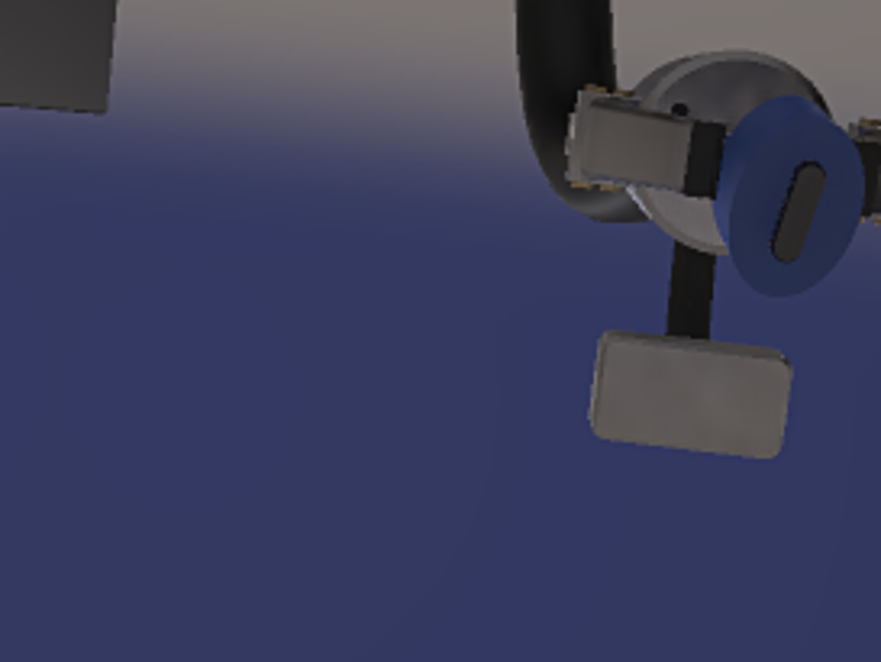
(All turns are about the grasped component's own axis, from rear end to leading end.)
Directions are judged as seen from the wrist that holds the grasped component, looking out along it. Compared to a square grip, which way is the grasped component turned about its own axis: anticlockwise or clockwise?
anticlockwise
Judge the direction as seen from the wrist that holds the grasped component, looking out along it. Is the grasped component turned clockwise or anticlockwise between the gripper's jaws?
anticlockwise
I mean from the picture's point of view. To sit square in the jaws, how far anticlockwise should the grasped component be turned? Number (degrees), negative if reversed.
9.2
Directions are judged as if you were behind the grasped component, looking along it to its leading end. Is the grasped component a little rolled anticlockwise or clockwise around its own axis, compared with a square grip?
anticlockwise
